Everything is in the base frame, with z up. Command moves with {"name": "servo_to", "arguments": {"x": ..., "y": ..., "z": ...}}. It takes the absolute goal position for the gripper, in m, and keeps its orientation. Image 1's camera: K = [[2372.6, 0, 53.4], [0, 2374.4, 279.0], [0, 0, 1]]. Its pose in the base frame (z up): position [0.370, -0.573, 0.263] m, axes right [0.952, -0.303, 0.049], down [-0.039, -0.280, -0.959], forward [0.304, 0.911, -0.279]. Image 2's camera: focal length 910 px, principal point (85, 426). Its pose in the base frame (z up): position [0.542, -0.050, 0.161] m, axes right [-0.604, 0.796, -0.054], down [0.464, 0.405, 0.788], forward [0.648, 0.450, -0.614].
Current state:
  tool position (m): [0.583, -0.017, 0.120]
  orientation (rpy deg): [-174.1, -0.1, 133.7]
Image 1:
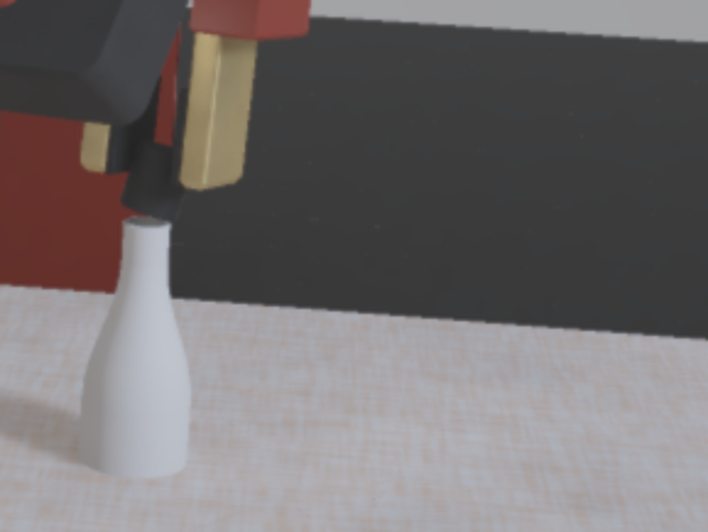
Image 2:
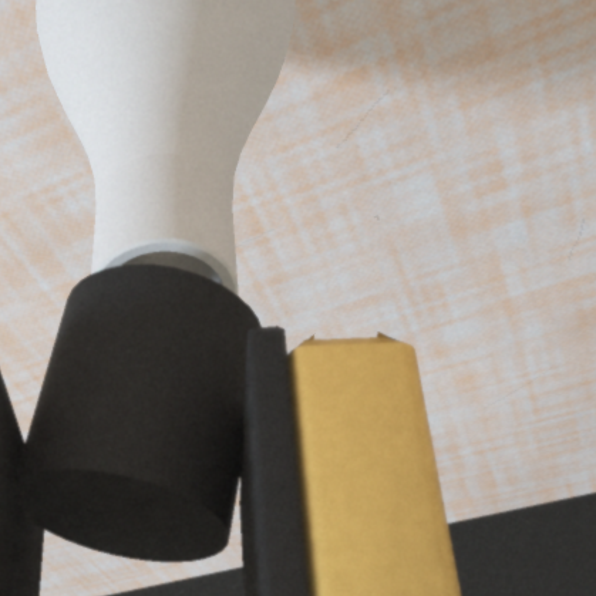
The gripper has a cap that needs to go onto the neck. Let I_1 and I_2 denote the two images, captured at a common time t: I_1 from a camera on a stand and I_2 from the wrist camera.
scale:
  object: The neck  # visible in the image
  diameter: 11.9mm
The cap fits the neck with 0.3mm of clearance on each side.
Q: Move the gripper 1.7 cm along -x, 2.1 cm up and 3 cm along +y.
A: {"name": "servo_to", "arguments": {"x": 0.566, "y": 0.013, "z": 0.141}}

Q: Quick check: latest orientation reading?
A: [-174.1, -0.1, 133.7]
